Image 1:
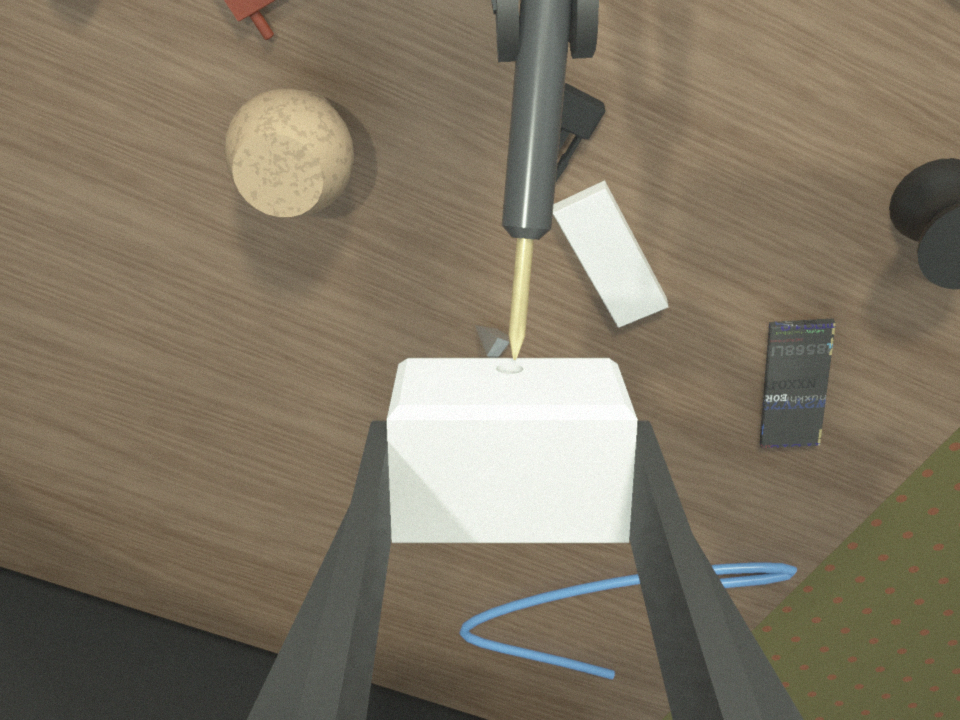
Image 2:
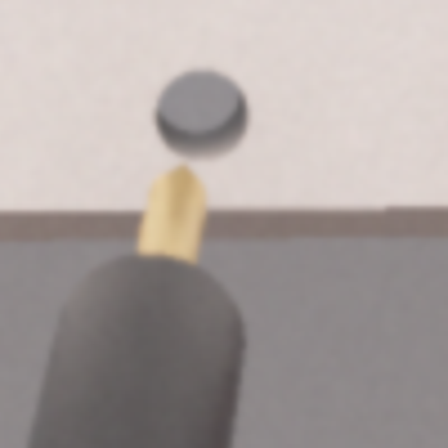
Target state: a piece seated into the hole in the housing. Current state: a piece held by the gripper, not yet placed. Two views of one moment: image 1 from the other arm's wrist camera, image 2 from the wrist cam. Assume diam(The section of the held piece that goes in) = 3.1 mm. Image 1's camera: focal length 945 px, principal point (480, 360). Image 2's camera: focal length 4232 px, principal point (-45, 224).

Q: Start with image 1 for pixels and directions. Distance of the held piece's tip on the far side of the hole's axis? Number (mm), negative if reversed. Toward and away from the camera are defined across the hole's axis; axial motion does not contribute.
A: 2.7

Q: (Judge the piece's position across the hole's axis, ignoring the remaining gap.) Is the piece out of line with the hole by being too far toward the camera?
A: No

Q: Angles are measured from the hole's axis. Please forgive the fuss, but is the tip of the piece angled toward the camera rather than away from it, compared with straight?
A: Yes

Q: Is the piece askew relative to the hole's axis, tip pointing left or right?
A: Left
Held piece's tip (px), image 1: (514, 360)
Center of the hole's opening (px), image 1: (509, 368)
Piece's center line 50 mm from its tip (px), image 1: (539, 79)
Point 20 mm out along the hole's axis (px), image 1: (511, 262)
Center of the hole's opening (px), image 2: (201, 115)
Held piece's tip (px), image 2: (184, 167)
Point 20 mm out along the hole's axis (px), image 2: (210, 157)
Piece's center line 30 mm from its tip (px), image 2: (141, 388)
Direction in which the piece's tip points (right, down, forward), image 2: [0.12, -0.35, 0.93]
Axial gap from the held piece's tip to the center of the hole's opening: 0.6 mm
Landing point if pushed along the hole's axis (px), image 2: (183, 166)
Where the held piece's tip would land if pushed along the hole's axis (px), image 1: (514, 363)
